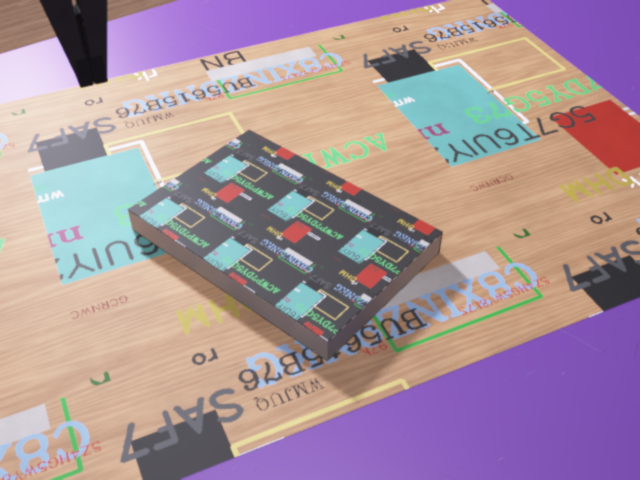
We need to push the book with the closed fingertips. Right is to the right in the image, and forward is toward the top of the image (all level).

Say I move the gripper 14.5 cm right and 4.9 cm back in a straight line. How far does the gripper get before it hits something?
All the way
